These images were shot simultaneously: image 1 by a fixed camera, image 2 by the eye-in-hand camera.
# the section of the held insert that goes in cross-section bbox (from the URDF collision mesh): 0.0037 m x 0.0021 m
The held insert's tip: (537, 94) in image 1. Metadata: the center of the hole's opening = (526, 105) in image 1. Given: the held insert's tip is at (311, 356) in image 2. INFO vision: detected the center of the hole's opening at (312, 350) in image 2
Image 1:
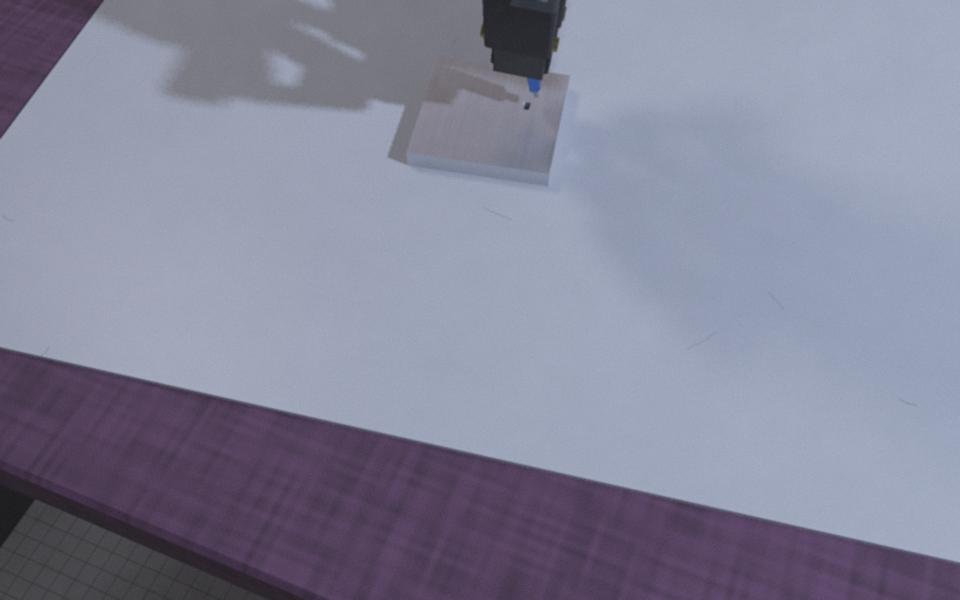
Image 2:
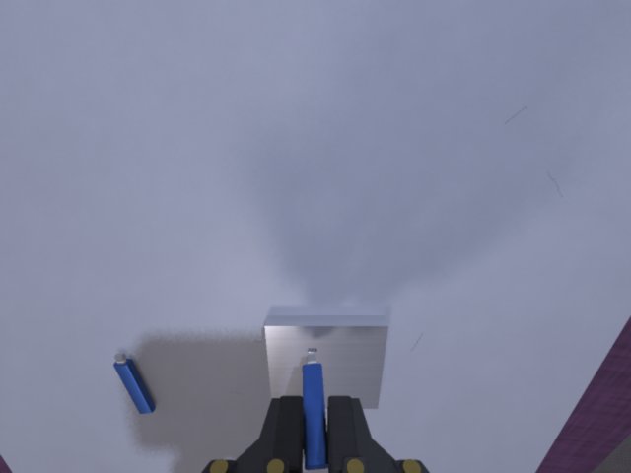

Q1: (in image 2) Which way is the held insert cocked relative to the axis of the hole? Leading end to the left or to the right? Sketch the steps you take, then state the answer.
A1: Leading end at (311, 356)
30 mm back along its center line: (315, 436)
If it were straight, that would be at (310, 427)
The difference has a component of 4.9 px to the right
At about 3.03 px/mm, that's 4.9 / 3.03 = 1.6 mm
Its rear end leans asin(1.6 / 30) = 3° that way, so its leading end points to the left
So: Left
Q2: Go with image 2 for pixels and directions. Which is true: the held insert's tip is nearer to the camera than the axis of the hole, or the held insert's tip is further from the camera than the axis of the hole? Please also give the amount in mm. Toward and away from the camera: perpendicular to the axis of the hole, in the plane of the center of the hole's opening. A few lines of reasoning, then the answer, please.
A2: Image 2: leading end at (311, 356), hole at (312, 350)
Image 1: leading end at (537, 94), hole at (526, 105)
Let g be the gap along the axis, d the offset away from image 2's camera, and s the offset to the right in image 2
s ≈ -0.2 mm
In image 2 it looks 2.1 mm out along the axis: 0.72 g + 0.7 d = 2.1
In image 1 it looks 3.6 mm across the axis (right is positive): -0.99 d - 0.15 s = 3.6
Solving: g = 6.4 mm, d = -3.6 mm
So: Nearer, 3.6 mm
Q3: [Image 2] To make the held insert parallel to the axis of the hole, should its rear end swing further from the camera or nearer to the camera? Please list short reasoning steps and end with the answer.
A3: Leading end at (311, 356)
30 mm back along its center line: (315, 436)
If it were straight, that would be at (310, 427)
The difference has a component of 10.4 px further from the camera
At about 1.91 px/mm, that's 10.4 / 1.91 = 5.4 mm
Its rear end leans asin(5.4 / 30) = 10° that way, so its leading end points nearer to the camera
So: Nearer
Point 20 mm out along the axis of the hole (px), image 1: (528, 64)
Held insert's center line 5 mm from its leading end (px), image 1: (535, 84)
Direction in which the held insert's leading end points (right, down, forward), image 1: [0.18, 0.53, 0.83]
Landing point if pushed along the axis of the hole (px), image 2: (311, 344)
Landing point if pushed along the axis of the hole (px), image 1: (536, 106)
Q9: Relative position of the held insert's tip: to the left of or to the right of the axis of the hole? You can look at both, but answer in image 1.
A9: Right
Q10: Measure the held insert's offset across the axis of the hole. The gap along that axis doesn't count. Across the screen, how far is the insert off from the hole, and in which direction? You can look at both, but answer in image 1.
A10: 3.6 mm to the right
